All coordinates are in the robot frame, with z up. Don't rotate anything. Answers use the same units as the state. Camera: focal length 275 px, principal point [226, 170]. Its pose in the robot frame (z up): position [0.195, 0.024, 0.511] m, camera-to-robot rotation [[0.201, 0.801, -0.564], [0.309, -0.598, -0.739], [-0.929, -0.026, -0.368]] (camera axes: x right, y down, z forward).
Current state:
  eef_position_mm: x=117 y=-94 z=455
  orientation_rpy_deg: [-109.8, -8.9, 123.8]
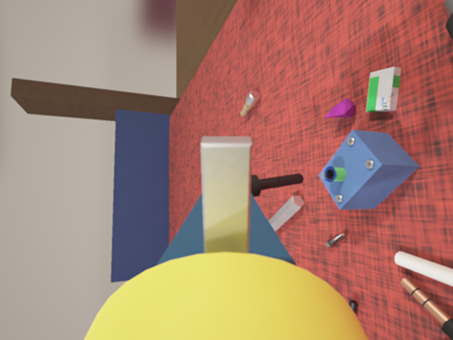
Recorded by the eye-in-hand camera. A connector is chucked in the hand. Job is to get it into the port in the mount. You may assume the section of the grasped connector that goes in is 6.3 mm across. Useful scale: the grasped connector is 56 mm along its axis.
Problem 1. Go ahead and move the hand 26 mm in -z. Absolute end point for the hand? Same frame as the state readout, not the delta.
x=117 y=-94 z=429

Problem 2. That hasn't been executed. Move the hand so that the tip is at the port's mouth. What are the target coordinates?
x=108 y=-101 z=423
